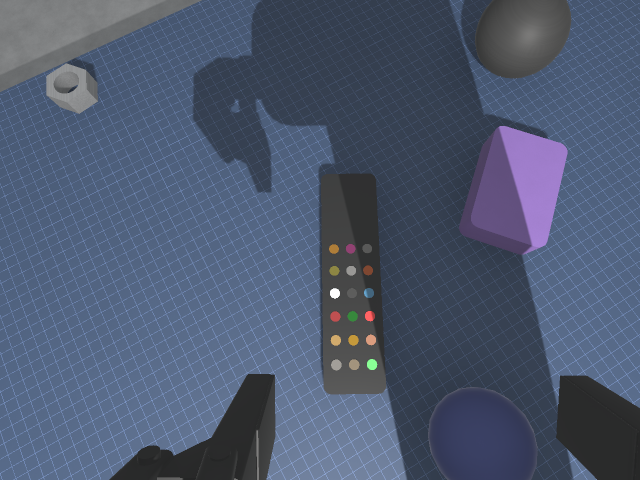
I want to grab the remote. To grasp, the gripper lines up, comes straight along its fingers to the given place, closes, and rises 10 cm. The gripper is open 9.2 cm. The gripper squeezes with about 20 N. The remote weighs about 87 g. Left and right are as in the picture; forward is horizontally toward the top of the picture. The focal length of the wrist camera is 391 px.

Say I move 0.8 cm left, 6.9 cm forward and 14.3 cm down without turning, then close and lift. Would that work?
Yes

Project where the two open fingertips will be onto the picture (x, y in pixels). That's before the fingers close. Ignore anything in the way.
[290, 271] and [417, 271]

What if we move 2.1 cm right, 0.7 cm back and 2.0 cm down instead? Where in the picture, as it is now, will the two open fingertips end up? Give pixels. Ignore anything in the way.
[338, 417] and [587, 418]

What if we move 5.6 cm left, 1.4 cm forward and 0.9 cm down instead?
[123, 360] and [379, 361]
